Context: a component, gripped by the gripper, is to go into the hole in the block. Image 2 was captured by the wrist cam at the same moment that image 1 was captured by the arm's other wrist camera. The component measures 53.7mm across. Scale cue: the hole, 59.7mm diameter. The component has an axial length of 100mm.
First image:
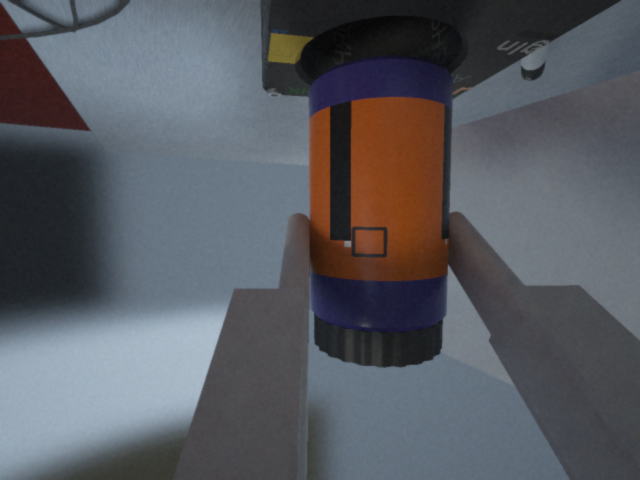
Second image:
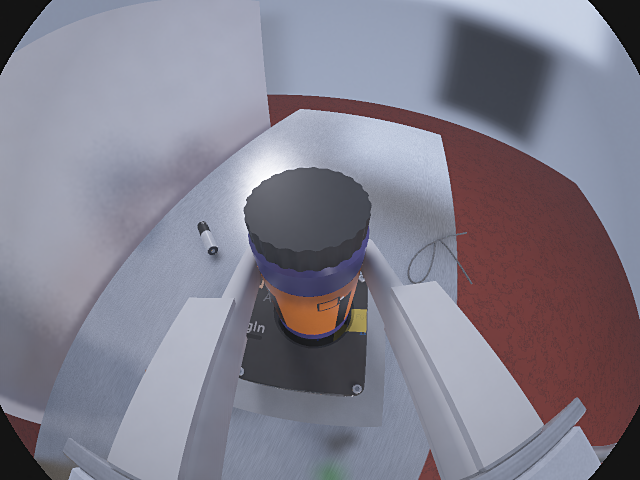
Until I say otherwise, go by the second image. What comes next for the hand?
It's lined up and straight, so guide it straight in.
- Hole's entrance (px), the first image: [377, 66]
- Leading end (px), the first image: [378, 86]
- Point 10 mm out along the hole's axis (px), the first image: [377, 93]
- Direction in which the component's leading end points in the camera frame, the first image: [-0.01, -1.00, -0.08]
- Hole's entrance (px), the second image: [313, 309]
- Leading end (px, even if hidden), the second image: [313, 305]
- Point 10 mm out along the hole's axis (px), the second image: [313, 304]
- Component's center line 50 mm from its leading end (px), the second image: [311, 270]
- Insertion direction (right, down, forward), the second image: [0.00, 0.65, 0.76]
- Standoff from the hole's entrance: 7.8 mm
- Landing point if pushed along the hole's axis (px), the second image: [313, 309]
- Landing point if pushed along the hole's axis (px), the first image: [378, 65]
